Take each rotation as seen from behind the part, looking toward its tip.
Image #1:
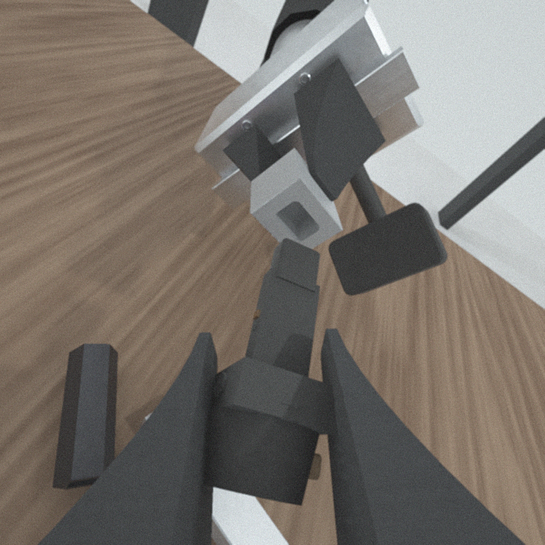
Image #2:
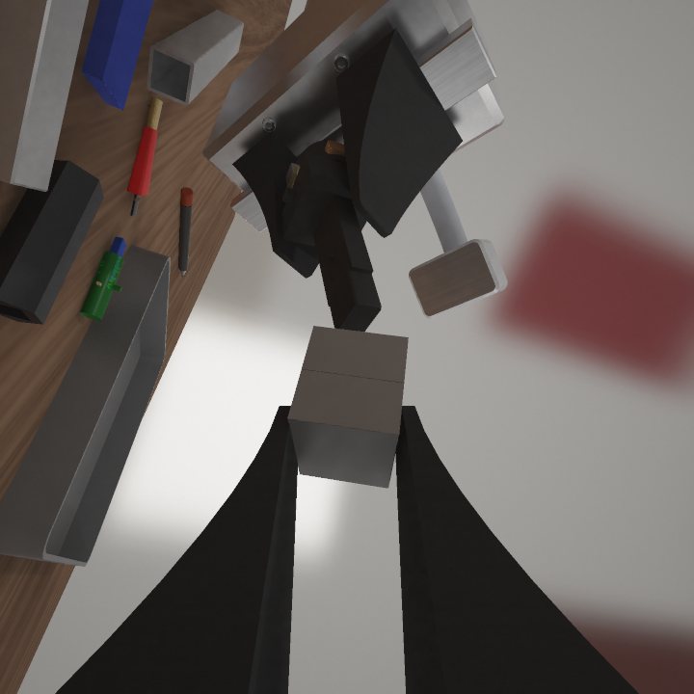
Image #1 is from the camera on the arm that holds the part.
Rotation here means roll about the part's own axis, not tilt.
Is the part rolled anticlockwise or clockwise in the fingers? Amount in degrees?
25.4 degrees clockwise
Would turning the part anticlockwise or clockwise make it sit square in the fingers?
Anticlockwise
